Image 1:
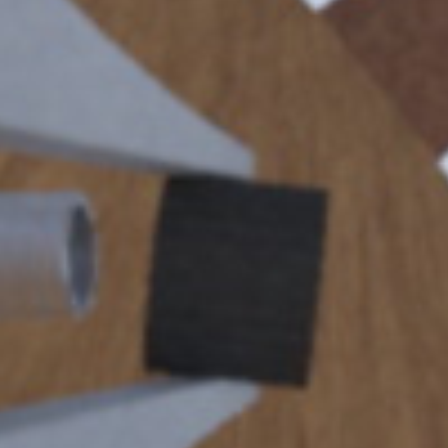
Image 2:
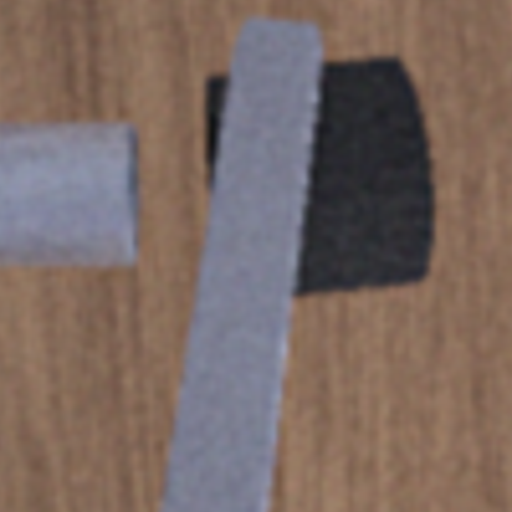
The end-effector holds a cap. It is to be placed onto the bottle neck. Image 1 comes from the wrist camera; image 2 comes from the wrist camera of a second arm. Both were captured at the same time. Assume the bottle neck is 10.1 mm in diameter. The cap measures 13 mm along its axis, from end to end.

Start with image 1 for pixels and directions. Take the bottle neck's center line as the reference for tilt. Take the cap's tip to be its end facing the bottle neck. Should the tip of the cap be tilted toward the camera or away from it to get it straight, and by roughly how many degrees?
Away from the camera, 7°
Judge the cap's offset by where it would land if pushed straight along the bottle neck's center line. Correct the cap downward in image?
No
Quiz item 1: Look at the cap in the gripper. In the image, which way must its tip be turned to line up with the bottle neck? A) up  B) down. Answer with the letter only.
B
